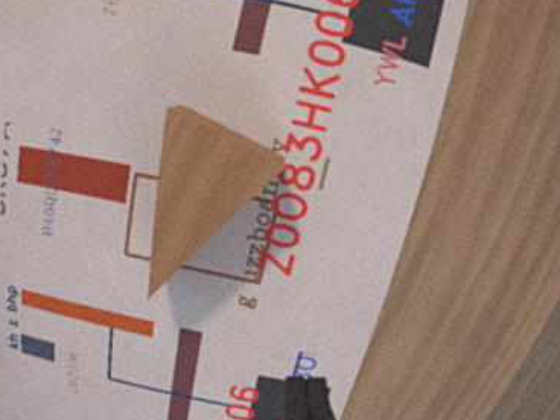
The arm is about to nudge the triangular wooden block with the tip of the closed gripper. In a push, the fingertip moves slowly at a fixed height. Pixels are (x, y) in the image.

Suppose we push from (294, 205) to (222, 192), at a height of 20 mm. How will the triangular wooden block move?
It slides, and turns counterclockwise by about 25° (seen from above).
